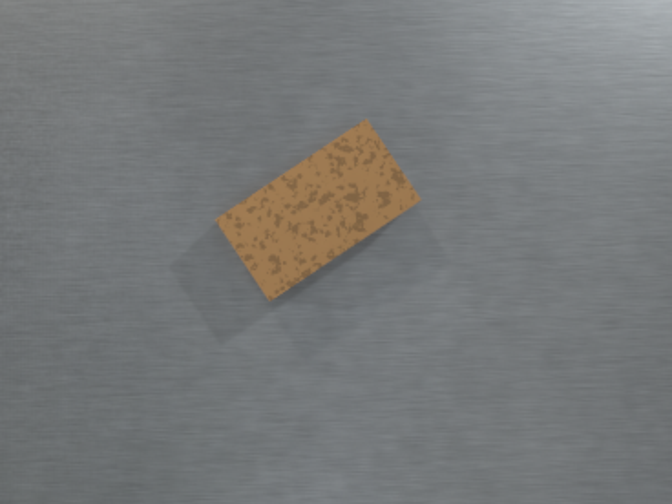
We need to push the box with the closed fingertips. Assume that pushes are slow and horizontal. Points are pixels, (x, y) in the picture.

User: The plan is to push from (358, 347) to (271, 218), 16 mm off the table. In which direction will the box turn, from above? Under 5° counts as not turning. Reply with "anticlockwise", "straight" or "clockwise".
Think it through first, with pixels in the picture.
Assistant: In the picture, it goes mostly up.
The center of mass is at (316, 210).
The push's line passes left of the center of mass.
Pushing up, left of the center of mass, turns it clockwise.
Answer: clockwise
